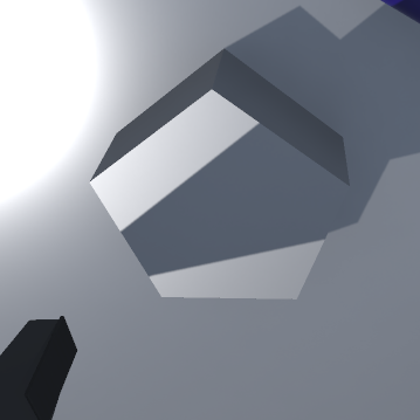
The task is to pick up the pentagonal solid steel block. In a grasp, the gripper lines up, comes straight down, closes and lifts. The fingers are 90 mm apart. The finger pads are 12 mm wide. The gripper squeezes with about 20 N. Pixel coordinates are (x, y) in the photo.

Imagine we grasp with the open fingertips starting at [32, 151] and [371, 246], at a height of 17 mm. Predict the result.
It's held firmly, and lifts cleanly.
